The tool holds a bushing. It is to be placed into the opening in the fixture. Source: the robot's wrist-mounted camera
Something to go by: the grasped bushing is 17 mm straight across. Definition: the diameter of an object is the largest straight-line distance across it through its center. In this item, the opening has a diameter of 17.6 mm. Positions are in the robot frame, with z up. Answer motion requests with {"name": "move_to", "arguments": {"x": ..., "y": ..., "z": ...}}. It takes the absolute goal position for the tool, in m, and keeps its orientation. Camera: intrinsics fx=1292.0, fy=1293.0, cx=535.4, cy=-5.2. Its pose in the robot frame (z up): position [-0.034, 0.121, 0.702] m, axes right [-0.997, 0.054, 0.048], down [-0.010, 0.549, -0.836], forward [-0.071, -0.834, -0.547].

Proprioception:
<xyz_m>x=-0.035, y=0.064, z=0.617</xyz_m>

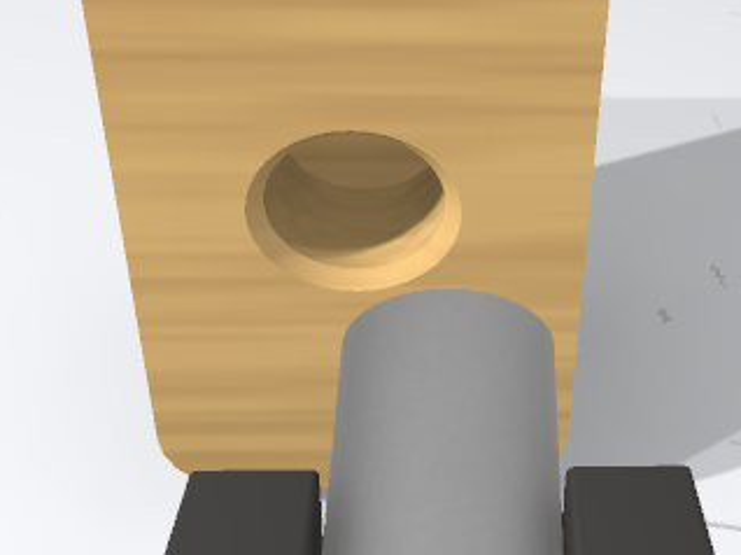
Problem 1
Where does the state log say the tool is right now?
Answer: x=-0.035, y=0.064, z=0.617
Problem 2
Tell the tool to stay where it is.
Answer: {"name": "move_to", "arguments": {"x": -0.035, "y": 0.064, "z": 0.617}}
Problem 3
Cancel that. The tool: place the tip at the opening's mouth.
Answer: {"name": "move_to", "arguments": {"x": -0.026, "y": 0.042, "z": 0.611}}
